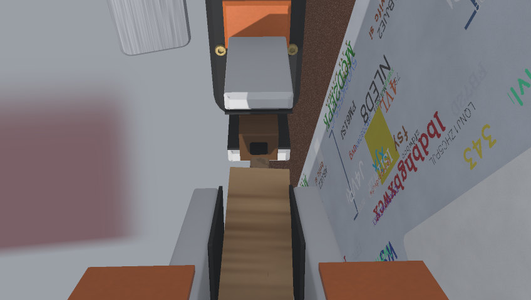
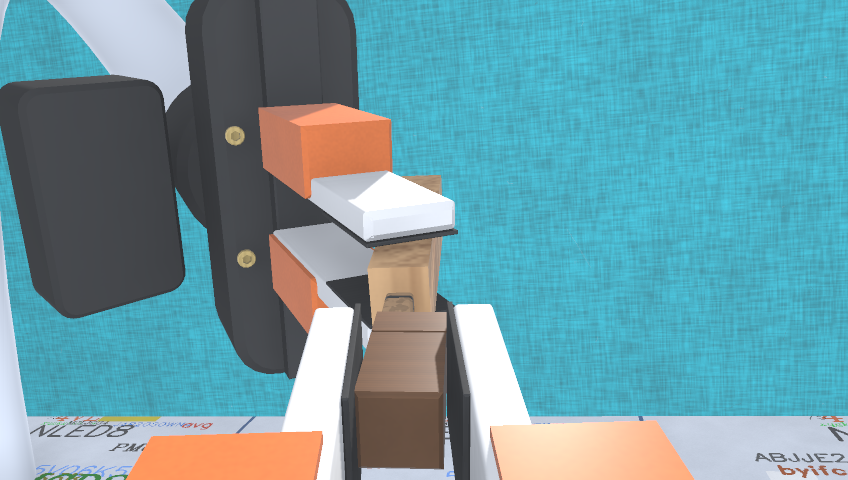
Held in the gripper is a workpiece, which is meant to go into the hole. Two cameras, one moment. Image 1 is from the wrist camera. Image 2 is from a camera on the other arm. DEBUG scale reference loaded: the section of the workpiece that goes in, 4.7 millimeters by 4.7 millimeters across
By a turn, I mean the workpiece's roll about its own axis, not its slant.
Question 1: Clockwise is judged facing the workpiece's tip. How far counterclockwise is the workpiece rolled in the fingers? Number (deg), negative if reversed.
2
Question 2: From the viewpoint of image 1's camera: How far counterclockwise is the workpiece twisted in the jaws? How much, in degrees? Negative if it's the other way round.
-2
